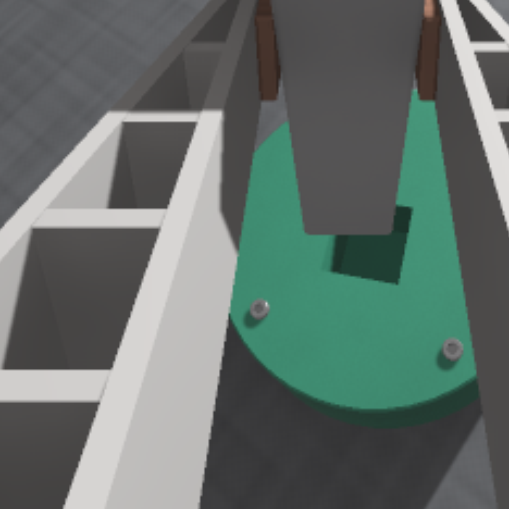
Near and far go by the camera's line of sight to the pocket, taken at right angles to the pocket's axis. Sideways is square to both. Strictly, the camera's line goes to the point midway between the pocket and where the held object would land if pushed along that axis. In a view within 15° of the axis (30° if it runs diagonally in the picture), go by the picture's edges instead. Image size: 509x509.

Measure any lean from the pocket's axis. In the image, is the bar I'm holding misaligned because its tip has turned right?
No
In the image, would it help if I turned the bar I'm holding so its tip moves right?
Yes
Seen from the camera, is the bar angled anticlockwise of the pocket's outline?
Yes
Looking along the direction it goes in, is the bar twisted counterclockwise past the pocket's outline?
Yes.
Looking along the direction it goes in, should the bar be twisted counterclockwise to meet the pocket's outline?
No.
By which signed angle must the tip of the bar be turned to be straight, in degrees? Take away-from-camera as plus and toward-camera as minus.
-6°
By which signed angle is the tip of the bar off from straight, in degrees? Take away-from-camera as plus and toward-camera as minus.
+6°
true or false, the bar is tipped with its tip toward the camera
false
